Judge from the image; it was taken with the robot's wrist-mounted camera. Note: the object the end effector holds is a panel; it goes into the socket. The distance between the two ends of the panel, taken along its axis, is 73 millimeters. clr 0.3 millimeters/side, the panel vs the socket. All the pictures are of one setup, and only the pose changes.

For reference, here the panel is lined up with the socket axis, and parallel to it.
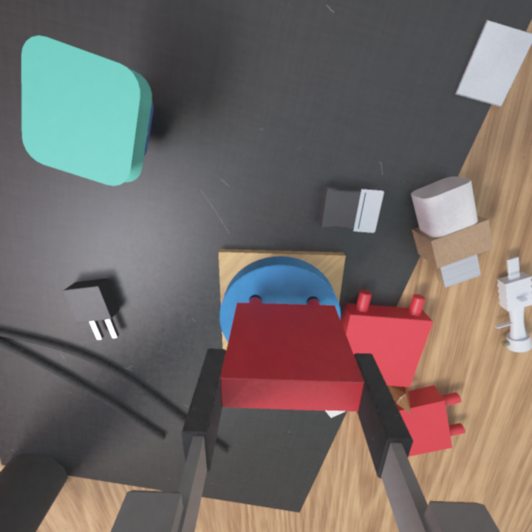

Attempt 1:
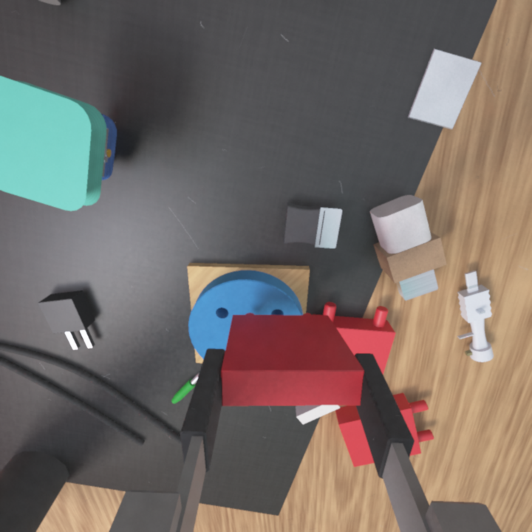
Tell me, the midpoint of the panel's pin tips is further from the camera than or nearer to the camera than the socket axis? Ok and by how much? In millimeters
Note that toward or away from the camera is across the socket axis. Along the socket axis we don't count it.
Nearer, 1.3 mm

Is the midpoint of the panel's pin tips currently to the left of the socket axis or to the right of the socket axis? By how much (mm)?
Right, 18.9 mm

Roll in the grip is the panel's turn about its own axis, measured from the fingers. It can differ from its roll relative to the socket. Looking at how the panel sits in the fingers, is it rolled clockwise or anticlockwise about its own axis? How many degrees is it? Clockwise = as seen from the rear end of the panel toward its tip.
0 degrees
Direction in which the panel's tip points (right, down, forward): [-0.04, -0.21, 0.98]
